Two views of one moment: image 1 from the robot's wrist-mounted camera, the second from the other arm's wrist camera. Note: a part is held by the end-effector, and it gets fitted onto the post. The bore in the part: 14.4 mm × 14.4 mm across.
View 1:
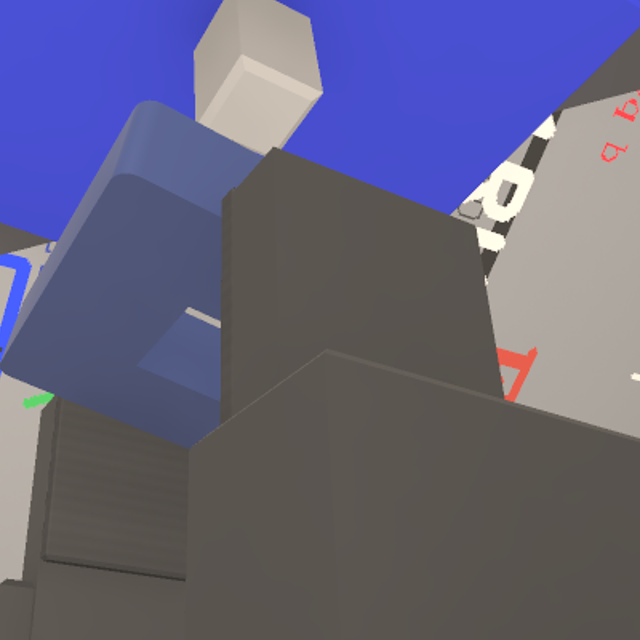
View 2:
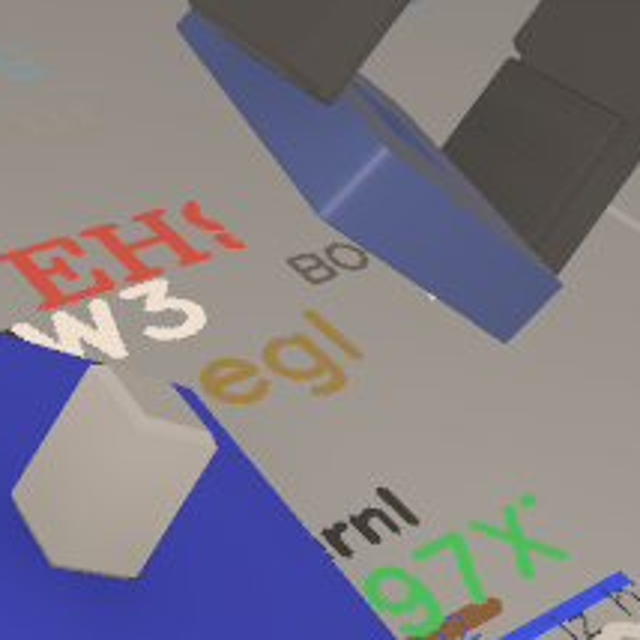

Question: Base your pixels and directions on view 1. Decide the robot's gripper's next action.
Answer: Swing the part's tail end 12° right and 2° closer to the camera, pivoting on its leading end. Shift the part 6 mm right and 2 mm farther from the camera. Then guide it straight on.
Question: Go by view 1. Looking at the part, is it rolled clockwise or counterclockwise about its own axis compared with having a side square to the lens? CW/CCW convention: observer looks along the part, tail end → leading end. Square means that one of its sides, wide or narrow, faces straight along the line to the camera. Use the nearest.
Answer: Clockwise
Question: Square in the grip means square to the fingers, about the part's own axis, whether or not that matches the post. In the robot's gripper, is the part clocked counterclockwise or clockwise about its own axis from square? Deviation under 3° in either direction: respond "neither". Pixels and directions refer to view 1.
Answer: neither
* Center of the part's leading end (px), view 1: (230, 293)
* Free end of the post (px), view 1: (258, 115)
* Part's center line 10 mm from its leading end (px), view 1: (217, 359)
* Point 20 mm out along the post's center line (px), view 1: (267, 206)
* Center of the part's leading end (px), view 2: (338, 183)
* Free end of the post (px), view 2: (158, 398)
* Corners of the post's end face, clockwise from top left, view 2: (107, 364), (170, 382), (210, 432), (145, 415)
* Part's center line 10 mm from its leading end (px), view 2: (392, 127)
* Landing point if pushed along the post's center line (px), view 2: (187, 426)
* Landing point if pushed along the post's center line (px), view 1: (220, 108)
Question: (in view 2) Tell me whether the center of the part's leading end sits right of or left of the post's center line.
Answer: Right
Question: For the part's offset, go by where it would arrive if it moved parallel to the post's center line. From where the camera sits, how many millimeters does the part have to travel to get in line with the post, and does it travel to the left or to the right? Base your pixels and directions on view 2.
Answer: 5 mm, to the left
